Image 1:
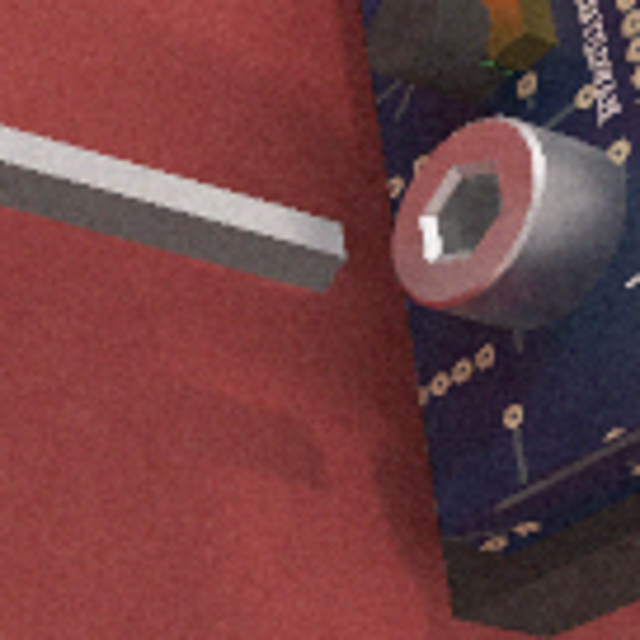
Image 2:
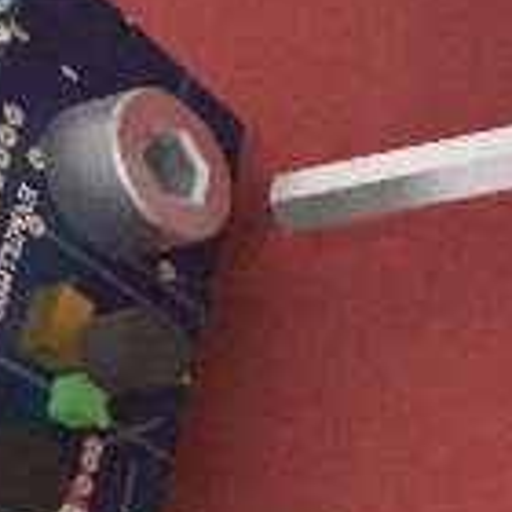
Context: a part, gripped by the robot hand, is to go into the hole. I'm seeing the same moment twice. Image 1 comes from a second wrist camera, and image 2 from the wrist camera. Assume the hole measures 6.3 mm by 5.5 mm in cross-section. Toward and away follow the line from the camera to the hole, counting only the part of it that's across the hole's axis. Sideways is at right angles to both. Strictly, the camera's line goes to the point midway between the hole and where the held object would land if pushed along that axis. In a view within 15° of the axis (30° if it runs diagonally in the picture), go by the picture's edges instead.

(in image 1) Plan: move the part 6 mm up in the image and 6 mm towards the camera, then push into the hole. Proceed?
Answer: No. Tilt the part's rear end 2° towards the camera, pivoting on its leading end. Then make that move, and slide it straight in.
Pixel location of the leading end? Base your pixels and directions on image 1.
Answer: (323, 261)
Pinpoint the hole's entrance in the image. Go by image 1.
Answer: (460, 211)
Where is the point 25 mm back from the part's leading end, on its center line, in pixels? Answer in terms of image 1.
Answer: (29, 179)
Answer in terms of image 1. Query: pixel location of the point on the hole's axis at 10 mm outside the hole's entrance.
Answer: (350, 176)
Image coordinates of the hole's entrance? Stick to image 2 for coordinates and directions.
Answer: (177, 164)
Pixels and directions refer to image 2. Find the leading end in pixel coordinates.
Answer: (287, 206)
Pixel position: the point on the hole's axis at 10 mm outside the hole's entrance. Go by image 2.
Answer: (267, 140)
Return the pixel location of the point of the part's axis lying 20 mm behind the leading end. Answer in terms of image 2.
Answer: (473, 169)
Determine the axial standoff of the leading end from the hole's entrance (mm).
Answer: 5 mm
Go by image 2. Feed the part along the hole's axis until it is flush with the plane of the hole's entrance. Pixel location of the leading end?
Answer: (244, 217)
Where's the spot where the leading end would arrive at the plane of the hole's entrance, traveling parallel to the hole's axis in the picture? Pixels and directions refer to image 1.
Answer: (375, 276)
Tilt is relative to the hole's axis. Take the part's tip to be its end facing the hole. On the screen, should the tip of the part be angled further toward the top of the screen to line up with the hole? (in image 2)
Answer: No
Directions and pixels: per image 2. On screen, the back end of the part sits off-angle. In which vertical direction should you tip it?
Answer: Up
